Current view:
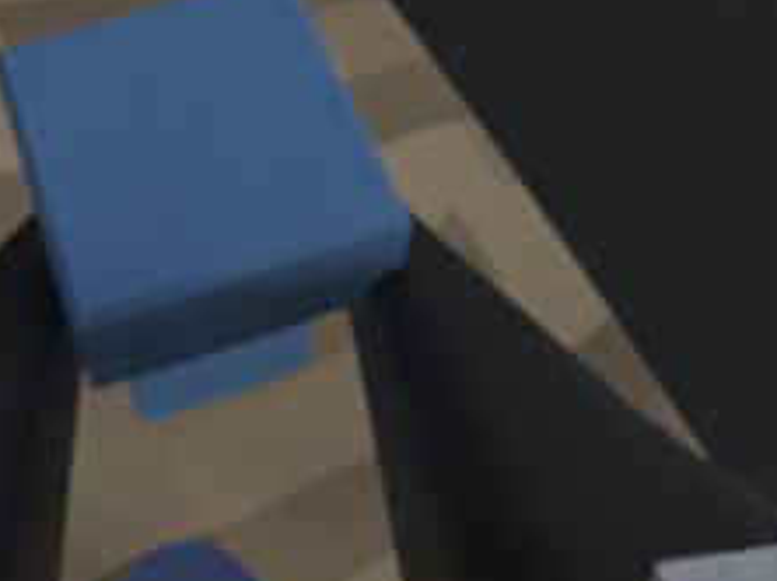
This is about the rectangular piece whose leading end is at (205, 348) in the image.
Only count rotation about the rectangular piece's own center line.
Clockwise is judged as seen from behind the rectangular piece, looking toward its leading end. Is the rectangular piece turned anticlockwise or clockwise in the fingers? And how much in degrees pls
anticlockwise, 17°
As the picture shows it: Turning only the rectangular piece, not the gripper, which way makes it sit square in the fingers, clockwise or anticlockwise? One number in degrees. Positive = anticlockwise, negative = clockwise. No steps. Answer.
-17
